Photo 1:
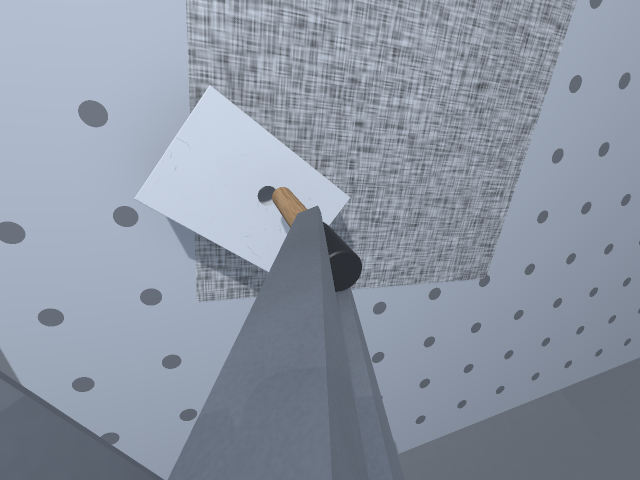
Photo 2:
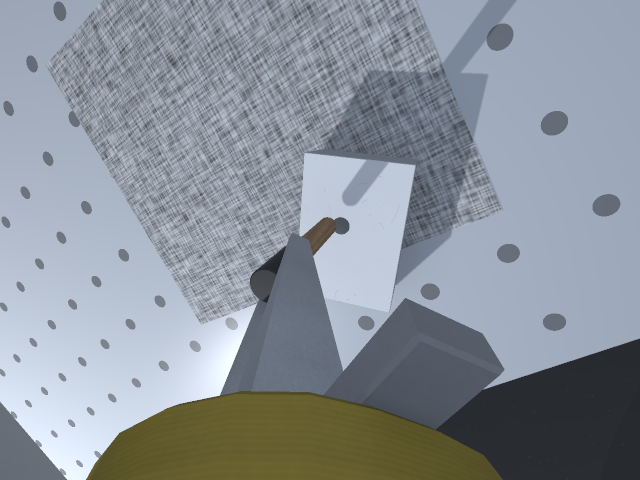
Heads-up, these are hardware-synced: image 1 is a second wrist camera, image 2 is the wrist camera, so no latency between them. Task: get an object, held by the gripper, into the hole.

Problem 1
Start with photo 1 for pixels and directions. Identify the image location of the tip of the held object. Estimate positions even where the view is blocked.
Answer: (282, 196)

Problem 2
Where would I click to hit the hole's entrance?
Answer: (267, 195)

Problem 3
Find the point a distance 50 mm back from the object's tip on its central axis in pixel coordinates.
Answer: (309, 232)

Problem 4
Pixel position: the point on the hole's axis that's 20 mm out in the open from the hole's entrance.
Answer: (275, 206)

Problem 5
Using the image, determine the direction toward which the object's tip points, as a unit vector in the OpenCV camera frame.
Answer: [-0.31, -0.38, 0.87]

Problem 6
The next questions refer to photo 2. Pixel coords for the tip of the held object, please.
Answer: (328, 225)

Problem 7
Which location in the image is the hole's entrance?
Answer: (340, 225)

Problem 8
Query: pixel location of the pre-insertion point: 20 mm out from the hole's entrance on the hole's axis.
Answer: (332, 235)

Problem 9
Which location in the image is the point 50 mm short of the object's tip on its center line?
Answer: (298, 255)

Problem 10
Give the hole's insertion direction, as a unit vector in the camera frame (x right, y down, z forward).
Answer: [0.30, -0.30, 0.91]

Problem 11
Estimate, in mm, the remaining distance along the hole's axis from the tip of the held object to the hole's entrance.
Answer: 12 mm

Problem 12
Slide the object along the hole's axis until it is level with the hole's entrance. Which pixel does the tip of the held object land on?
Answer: (333, 220)

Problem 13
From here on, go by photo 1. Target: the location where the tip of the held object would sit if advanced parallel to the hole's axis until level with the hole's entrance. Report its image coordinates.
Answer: (277, 191)

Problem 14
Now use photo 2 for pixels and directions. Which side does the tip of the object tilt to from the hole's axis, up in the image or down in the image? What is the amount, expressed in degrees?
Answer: 0 deg

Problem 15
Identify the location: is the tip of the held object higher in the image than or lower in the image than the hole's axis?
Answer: higher

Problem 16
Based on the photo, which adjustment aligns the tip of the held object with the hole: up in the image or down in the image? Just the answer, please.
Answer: down

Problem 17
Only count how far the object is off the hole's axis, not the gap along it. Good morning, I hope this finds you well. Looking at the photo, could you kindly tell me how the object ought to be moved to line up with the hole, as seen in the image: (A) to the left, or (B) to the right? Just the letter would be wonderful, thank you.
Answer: B

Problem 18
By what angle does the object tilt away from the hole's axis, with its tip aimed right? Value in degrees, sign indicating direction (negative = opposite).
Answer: -1

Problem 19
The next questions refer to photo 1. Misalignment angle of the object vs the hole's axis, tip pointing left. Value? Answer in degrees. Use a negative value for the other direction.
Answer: 0

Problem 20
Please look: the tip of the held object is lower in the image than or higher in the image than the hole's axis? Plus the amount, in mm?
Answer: higher, 2 mm

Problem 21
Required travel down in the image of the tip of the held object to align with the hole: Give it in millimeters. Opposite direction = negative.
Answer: 2
